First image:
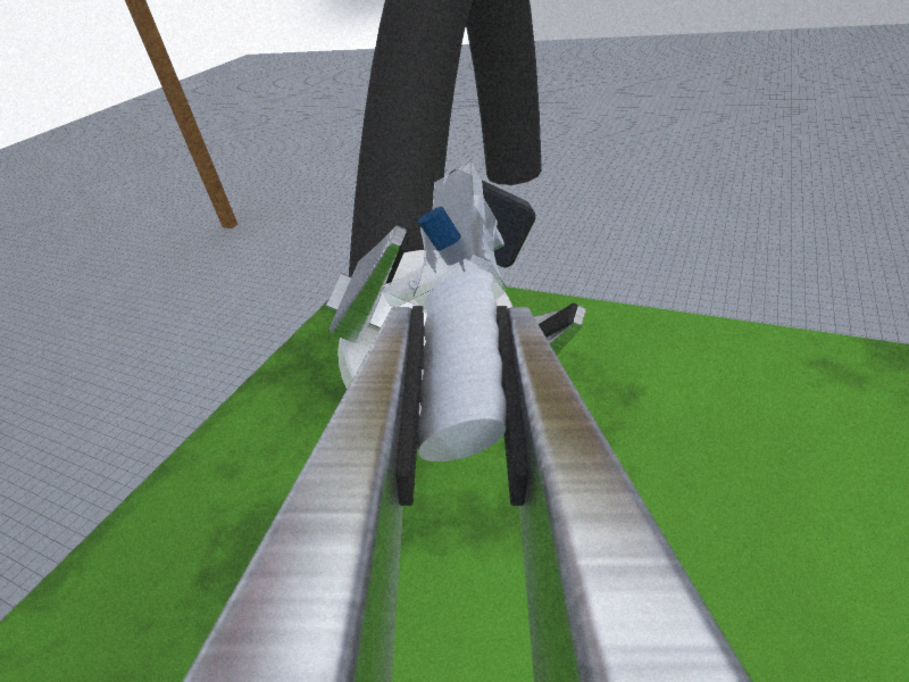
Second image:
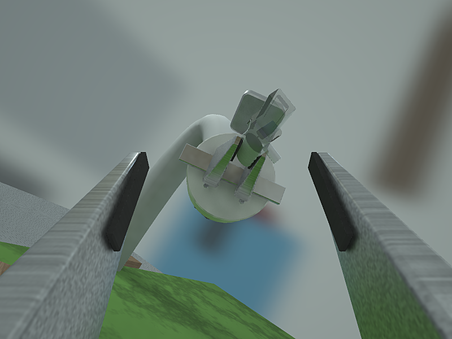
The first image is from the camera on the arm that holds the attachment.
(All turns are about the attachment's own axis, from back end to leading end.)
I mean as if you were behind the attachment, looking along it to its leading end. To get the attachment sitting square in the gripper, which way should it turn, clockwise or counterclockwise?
clockwise
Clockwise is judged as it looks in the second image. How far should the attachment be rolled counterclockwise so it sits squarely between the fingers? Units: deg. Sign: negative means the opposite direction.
30.3
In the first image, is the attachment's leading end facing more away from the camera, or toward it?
away
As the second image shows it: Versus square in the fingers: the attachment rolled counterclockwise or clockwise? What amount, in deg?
clockwise, 30.3 degrees
